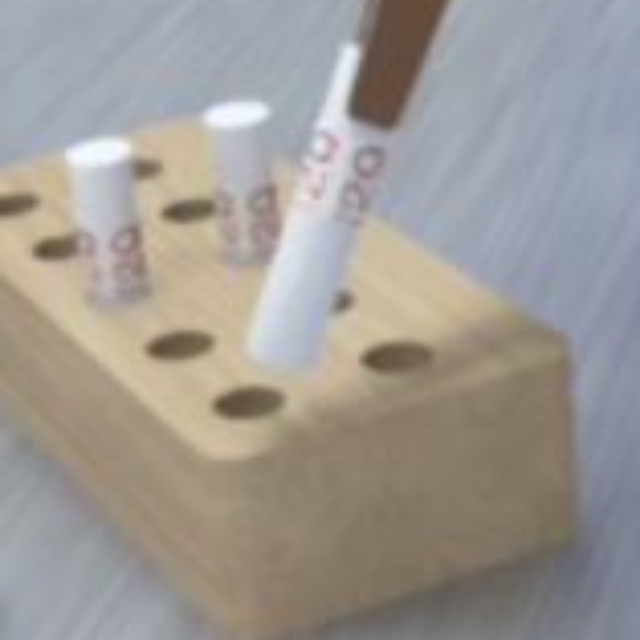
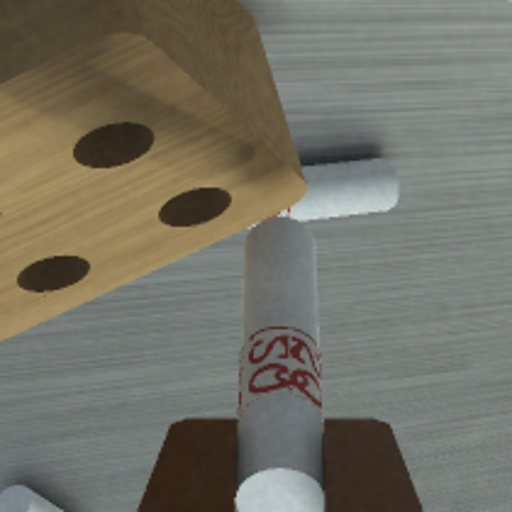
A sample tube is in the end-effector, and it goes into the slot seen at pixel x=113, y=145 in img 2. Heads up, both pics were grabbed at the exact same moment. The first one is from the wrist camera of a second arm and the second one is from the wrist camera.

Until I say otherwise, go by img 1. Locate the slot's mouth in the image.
[396, 356]
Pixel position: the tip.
[276, 362]
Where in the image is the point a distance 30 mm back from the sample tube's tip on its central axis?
[353, 135]
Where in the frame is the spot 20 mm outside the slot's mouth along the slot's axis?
[384, 218]
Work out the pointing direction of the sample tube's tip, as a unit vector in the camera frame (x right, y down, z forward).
[-0.29, 0.93, 0.23]
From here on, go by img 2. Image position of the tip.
[280, 241]
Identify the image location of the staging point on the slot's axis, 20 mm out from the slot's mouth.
[147, 298]
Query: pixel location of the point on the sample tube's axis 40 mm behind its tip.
[280, 499]
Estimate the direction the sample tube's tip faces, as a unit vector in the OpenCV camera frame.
[0.00, -0.45, 0.89]
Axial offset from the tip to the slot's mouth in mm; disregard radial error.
9.7 mm
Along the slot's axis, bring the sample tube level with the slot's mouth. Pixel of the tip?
[261, 176]
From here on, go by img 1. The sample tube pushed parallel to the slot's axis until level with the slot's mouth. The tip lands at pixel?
[284, 430]
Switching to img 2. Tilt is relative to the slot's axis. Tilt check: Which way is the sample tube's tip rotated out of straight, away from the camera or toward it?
The tip is rotated 25.9° away from the camera.
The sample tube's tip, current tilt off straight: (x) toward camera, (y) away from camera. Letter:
y
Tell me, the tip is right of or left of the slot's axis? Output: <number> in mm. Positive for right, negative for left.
16.7
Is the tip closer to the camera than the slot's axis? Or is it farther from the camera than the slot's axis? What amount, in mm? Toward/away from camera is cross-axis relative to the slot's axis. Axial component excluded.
Farther, 17.0 mm
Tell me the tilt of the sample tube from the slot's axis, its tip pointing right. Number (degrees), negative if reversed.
11.7
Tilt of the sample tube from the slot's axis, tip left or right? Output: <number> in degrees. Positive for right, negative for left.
11.7
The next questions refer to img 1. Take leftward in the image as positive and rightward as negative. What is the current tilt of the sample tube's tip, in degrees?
24.0°
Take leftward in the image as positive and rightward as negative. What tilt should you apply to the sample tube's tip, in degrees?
-24.0°
